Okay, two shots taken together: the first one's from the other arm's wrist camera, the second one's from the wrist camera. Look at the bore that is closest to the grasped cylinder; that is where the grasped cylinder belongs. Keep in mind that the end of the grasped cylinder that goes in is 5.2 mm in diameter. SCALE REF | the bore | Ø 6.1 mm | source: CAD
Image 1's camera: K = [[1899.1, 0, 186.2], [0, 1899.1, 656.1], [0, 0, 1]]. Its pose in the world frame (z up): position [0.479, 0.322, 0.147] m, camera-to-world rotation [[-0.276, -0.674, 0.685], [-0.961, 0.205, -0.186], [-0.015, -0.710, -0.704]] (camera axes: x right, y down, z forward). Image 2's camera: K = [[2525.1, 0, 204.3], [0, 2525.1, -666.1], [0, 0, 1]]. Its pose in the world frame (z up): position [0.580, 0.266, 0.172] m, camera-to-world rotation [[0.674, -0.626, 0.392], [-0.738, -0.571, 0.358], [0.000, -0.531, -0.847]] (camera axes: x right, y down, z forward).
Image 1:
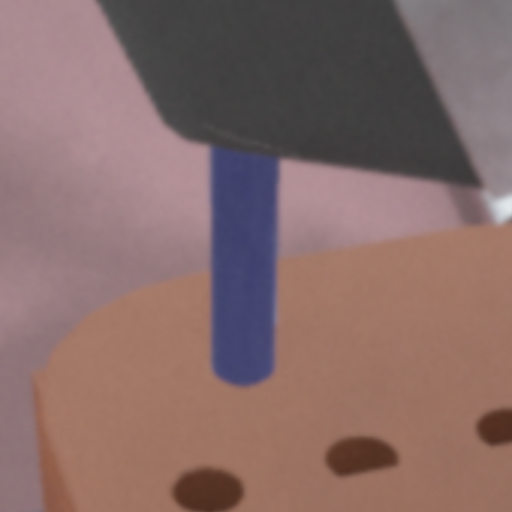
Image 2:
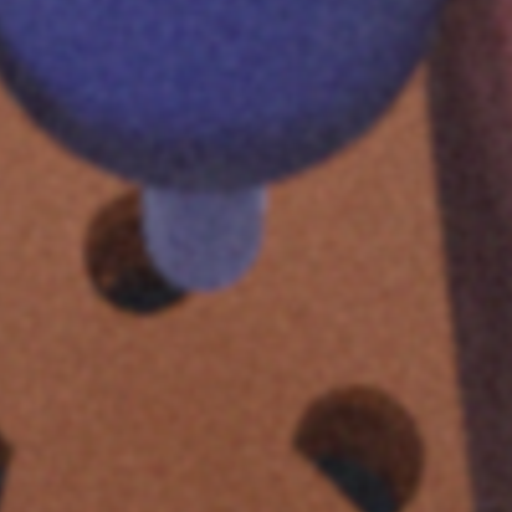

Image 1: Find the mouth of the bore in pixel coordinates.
(208, 489)

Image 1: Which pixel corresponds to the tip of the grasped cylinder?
(243, 372)

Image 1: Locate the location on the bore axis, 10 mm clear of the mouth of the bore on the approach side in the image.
(207, 393)

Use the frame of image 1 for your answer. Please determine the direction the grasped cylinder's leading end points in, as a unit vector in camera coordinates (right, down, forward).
[0.02, 0.71, 0.70]

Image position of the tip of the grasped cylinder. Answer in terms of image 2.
(204, 234)

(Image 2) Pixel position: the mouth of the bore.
(143, 251)

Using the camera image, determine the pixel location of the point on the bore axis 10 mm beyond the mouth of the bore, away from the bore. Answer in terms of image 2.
(139, 201)

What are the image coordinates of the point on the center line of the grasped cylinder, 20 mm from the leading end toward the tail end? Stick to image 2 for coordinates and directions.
(204, 114)

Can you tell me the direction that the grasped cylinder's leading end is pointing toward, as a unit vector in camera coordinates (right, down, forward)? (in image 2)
[0.00, 0.53, 0.85]

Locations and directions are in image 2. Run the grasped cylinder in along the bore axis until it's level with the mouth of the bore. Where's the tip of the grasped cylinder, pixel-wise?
(204, 284)

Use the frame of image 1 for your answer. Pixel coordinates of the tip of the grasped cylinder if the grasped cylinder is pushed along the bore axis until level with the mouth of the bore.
(242, 475)

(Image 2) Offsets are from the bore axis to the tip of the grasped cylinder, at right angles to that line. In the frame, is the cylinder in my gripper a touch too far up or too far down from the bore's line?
down

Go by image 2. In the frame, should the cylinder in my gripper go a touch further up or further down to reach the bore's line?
up

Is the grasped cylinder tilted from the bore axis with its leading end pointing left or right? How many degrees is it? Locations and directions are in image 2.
0.0°

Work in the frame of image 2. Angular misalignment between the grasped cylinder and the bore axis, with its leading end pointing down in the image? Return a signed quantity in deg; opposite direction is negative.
0.0
